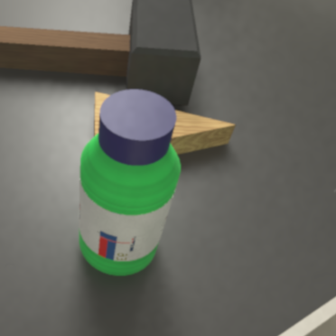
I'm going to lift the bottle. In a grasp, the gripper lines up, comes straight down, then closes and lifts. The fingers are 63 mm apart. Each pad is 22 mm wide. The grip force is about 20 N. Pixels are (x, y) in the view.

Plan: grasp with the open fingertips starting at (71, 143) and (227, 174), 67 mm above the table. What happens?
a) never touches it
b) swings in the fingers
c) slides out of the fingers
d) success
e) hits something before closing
d
